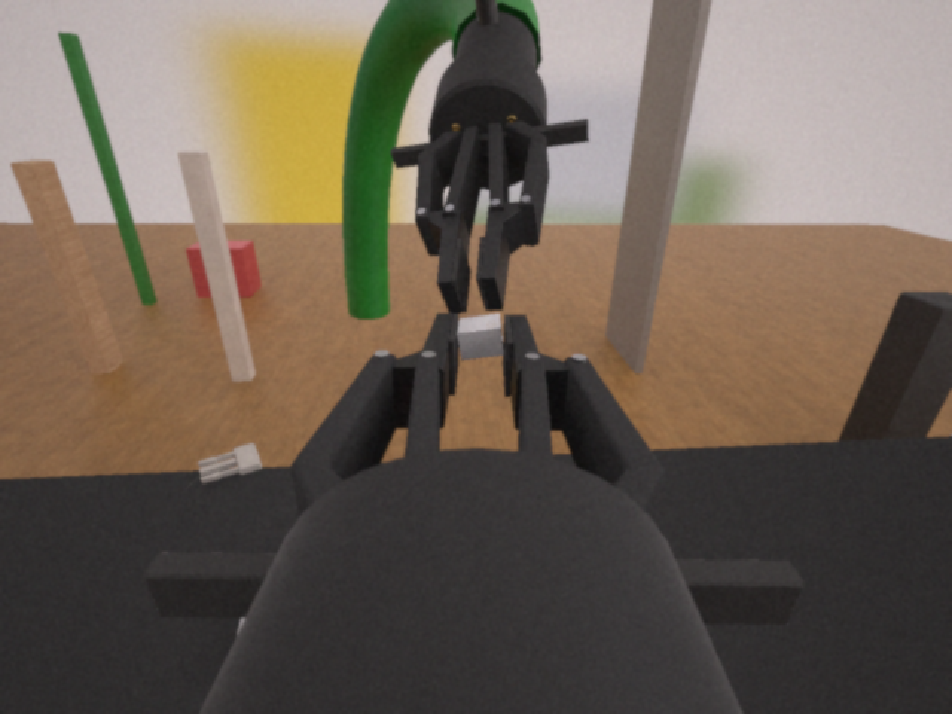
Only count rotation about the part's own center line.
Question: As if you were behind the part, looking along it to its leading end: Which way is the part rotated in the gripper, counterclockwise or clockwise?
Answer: Counterclockwise

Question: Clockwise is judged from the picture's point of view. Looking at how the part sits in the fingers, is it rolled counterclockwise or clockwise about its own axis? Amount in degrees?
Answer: Counterclockwise, 9°

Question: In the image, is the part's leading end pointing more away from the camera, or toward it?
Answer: Away

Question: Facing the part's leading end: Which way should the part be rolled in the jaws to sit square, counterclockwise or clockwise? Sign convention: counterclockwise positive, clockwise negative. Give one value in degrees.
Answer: 9

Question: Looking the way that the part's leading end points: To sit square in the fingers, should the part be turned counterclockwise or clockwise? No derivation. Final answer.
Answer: Clockwise
